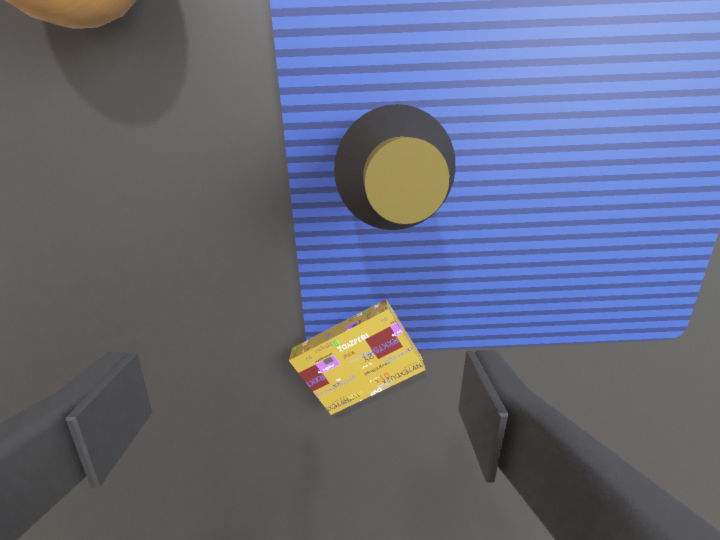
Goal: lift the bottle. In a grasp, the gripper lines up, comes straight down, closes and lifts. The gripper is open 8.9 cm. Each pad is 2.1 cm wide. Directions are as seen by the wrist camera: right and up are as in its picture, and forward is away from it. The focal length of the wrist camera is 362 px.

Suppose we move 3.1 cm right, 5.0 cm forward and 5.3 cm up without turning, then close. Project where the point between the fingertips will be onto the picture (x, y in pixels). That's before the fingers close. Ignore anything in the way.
(396, 219)

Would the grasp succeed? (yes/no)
no

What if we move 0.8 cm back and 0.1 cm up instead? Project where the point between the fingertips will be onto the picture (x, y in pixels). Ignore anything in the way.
(301, 385)

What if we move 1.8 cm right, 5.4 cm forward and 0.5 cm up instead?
(366, 330)

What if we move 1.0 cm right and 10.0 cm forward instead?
(350, 326)

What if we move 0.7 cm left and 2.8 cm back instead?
(250, 423)

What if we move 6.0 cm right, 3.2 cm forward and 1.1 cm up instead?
(480, 326)

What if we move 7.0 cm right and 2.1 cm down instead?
(553, 454)

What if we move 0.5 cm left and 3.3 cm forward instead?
(304, 354)

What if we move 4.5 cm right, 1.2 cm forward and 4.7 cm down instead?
(451, 519)
